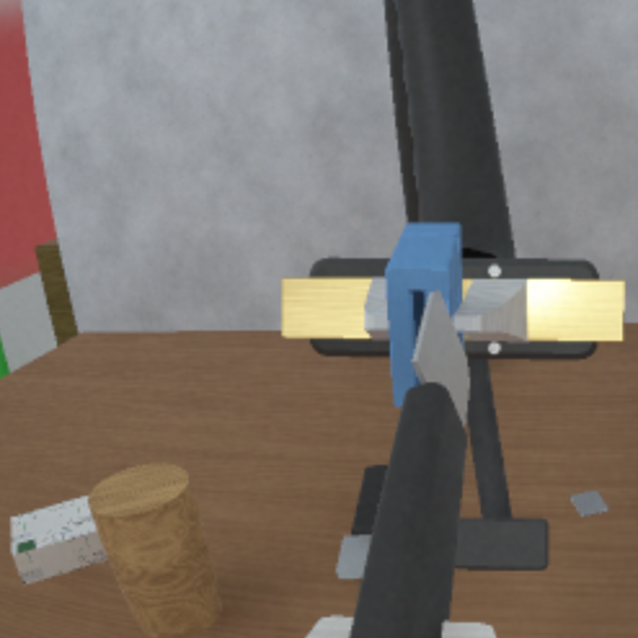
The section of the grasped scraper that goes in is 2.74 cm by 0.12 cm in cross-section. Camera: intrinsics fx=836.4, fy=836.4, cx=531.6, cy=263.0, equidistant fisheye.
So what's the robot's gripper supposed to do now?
Turn the grasped scraper 18.1° clockwise, as seen from its rear end. Shift the grasped scraper 0.007 m left and 0.012 m away from the camera. Then slide it straight in.

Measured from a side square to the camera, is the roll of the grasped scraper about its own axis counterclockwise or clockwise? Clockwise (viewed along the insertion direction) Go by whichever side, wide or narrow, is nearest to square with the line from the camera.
Counterclockwise
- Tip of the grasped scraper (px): (452, 325)
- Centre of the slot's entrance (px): (420, 341)
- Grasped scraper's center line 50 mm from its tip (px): (434, 431)
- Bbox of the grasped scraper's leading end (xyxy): [437, 290, 466, 358]
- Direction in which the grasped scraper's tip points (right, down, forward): [-0.01, -0.38, 0.92]
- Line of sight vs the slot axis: 26.8°
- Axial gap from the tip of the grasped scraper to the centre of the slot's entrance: 0.010 m
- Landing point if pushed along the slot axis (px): (455, 310)
